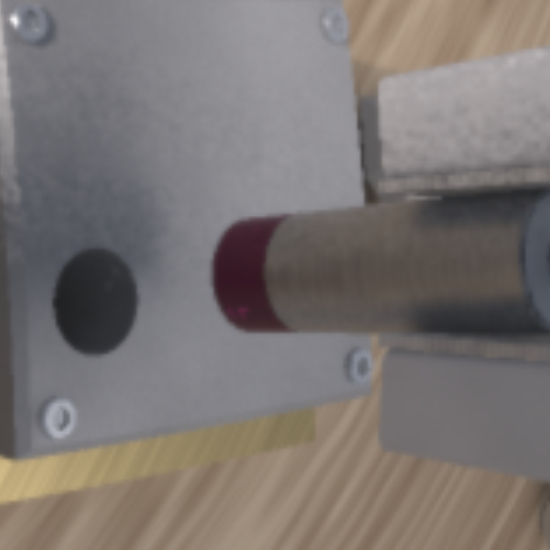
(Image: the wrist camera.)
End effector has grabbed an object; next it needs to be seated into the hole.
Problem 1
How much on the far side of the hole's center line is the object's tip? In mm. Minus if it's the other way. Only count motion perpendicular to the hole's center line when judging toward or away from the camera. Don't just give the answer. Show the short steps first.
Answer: Tip at (250, 275), hole at (96, 302)
Gap along the axis ≈ 22.0 mm
Pushed straight in, it lands at (150, 274)
Its miss has a component of 52.8 px farther from the camera
Scale that way ≈ 5.54 px/mm
Offset = 52.8 / 5.54 = 9.5 mm
=> 9.5
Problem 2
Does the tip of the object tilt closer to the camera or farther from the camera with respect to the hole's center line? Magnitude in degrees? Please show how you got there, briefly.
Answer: If it were straight, the object would be seen about 42° from end-on
It's seen about 42° from end-on
Its back end leans 42 - 42 = 0°
=> 0°
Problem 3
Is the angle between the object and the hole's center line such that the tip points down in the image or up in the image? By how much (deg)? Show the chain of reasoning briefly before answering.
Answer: Tip at (250, 275)
30 mm back along its center line: (420, 267)
If it were straight, that would be at (421, 277)
The difference has a component of 10.4 px up in the image
At about 9.41 px/mm, that's 10.4 / 9.41 = 1.1 mm
Its back end leans asin(1.1 / 30) = 2° that way, so its tip points down in the image
=> 2° down
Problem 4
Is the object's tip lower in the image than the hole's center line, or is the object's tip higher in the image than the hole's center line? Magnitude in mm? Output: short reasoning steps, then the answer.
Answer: Tip at (250, 275), hole at (96, 302)
Gap along the axis ≈ 22.0 mm
Pushed straight in, it lands at (150, 274)
Its miss has a component of 29.3 px up in the image
Scale that way ≈ 7.26 px/mm
Offset = 29.3 / 7.26 = 4.0 mm
=> 4.0 mm higher
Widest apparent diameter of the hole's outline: 108 px
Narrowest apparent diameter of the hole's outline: 84 px
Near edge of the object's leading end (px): (209, 274)
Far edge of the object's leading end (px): (288, 276)
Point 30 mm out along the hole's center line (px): (235, 308)
